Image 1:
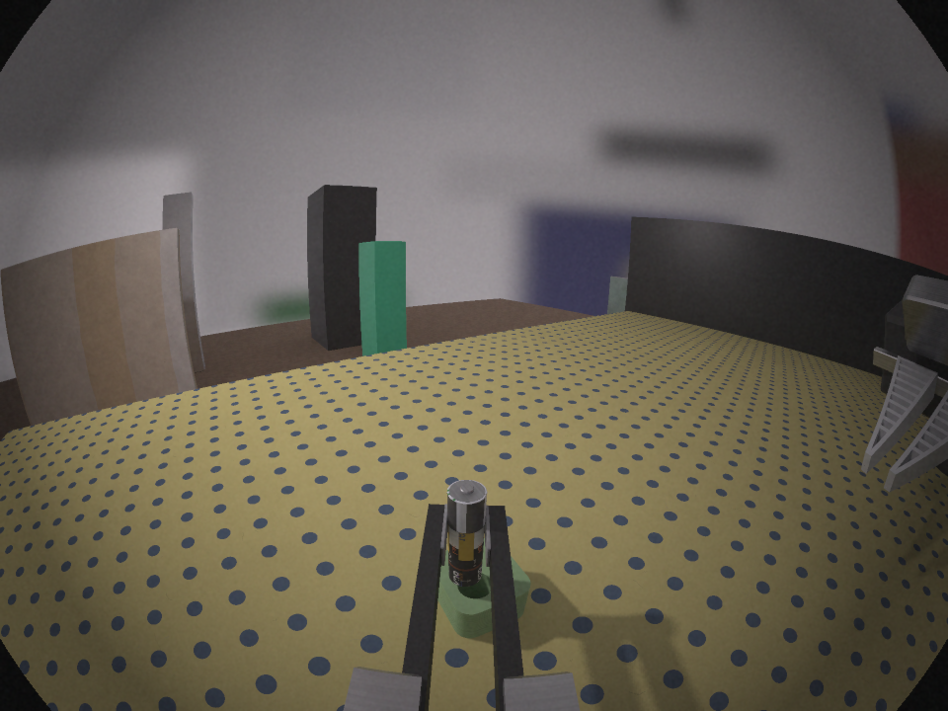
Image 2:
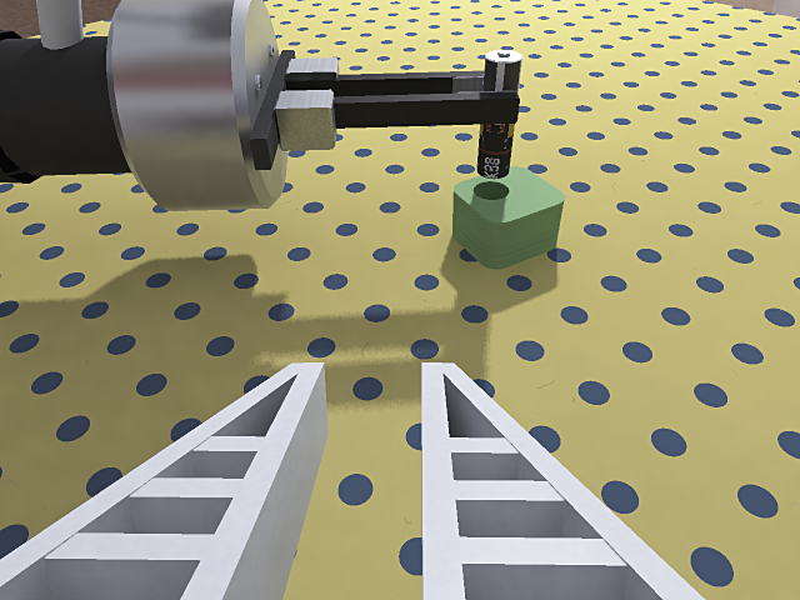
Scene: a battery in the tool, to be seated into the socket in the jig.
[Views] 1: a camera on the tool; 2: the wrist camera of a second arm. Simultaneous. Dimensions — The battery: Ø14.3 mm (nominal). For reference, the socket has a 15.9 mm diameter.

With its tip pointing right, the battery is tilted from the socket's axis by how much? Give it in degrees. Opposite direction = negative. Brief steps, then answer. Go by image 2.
Tip at (492, 171)
50 mm back along its center line: (504, 55)
If it were straight, that would be at (502, 55)
The difference has a component of 2.0 px right
At about 2.62 px/mm, that's 2.0 / 2.62 = 0.8 mm
Its top leans asin(0.8 / 50) = 1° that way, so its tip points left
So: -1

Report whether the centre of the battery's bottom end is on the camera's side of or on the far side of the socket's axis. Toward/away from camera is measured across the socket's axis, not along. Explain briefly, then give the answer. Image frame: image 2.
Image 2: tip at (492, 171), socket at (491, 190)
Image 1: tip at (465, 574), socket at (474, 585)
Let g be the gap along the axis, d the offset away from image 2's camera, and s the offset to the right in image 2
s ≈ 0.0 mm
In image 2 it looks 8.3 mm out along the axis: 0.86 g + 0.51 d = 8.3
In image 1 it looks -4.5 mm across the axis (right is positive): -0.99 d + 0.14 s = -4.5
Solving: g = 7.0 mm, d = 4.5 mm
So: far side

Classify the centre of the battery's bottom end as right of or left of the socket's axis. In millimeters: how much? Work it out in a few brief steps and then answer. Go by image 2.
Tip at (492, 171), socket at (491, 190)
Gap along the axis ≈ 6.9 mm
Pushed straight in, it lands at (491, 185)
Its miss has a component of 0.1 px right
Scale that way ≈ 2.25 px/mm
Offset = 0.1 / 2.25 = 0.0 mm
So: 0.0 mm
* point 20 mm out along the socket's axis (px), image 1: (476, 558)
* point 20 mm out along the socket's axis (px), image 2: (494, 149)
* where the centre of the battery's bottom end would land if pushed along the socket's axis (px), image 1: (464, 583)
